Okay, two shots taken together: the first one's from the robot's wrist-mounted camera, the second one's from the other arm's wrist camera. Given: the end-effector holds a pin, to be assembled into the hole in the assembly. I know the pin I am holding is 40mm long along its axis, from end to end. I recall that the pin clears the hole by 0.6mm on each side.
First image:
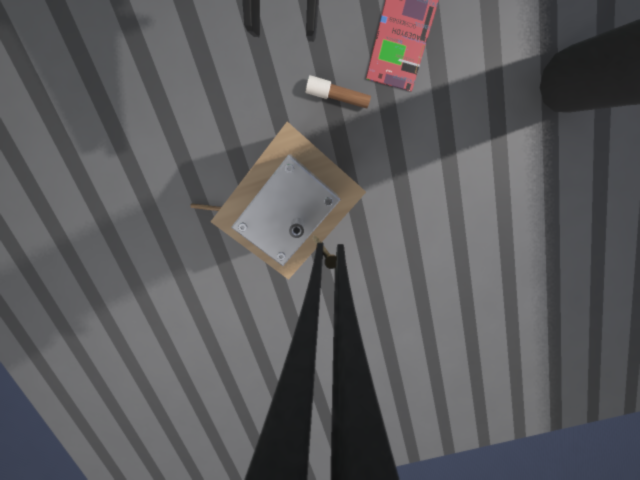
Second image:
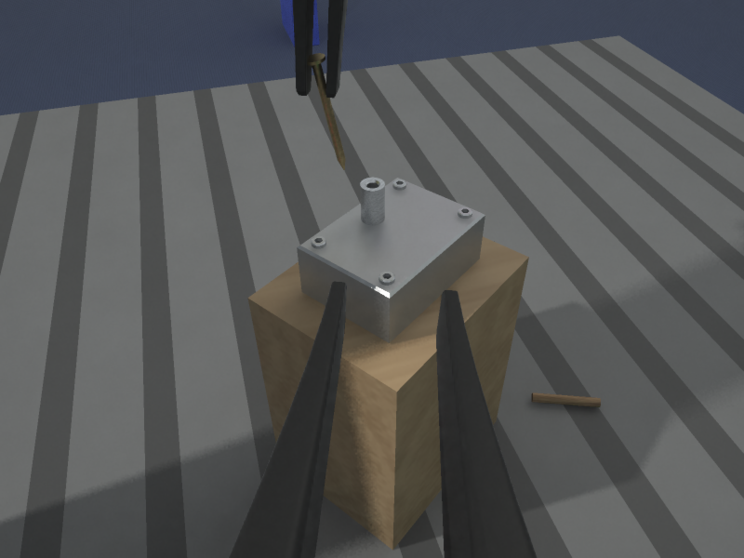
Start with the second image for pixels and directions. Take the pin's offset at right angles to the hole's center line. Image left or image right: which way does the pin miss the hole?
Image left

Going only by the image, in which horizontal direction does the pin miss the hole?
Leftward

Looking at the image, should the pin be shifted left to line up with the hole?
No

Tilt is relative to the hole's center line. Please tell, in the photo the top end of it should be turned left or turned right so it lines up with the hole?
right

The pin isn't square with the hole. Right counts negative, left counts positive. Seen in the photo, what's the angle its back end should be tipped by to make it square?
-10.7°

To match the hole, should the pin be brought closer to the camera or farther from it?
Closer

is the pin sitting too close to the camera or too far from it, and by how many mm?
too far from the camera, 1.6 mm
